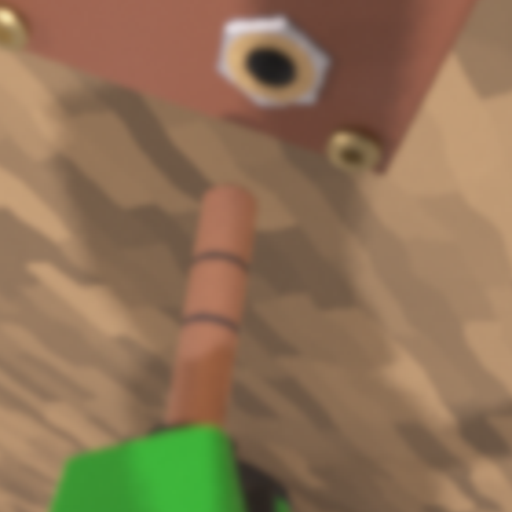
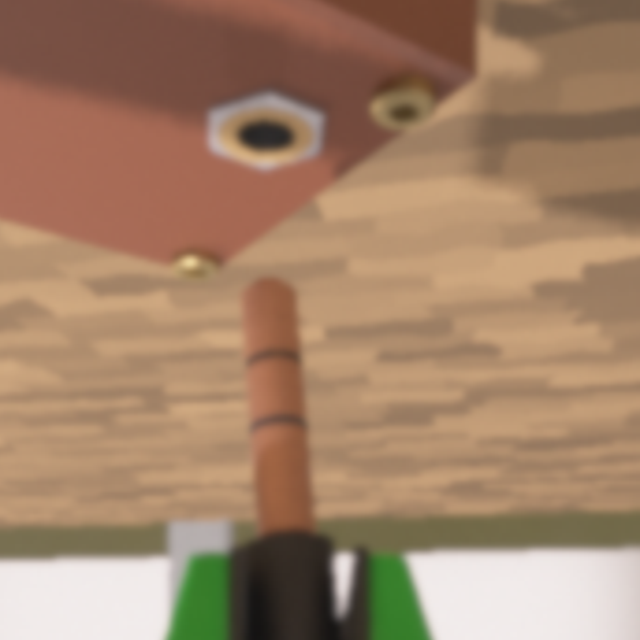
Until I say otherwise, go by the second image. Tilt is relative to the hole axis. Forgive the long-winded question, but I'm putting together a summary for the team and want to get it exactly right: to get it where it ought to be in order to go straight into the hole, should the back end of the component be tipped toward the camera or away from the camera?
Away

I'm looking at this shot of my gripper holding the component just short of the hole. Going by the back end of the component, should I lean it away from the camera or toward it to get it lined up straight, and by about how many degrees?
Away from the camera, 8°

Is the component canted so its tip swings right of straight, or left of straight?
Left

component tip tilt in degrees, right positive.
-5
